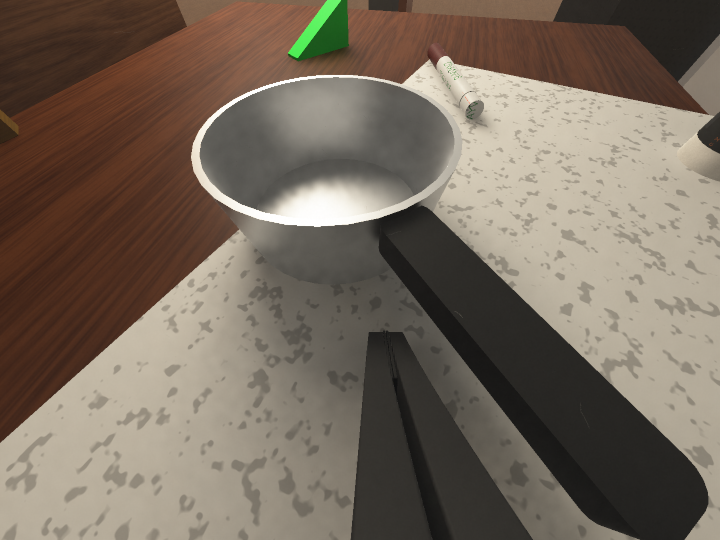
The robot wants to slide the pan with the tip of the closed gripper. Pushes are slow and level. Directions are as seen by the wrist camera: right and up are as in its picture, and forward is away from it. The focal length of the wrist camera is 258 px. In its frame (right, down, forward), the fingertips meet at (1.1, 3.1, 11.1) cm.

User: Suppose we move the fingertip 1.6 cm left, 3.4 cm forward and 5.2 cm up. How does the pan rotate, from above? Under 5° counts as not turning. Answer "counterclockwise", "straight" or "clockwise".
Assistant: straight

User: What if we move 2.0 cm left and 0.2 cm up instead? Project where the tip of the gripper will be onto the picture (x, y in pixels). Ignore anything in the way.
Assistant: (337, 337)
